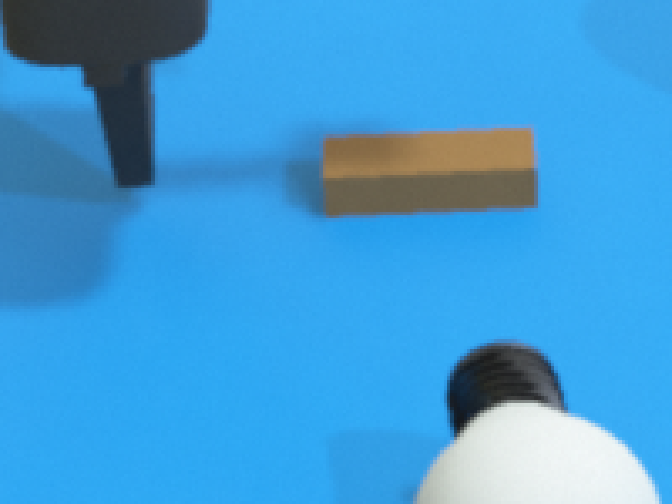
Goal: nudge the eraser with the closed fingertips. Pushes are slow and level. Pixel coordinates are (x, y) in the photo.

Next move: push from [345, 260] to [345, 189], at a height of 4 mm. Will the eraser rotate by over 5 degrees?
Yes
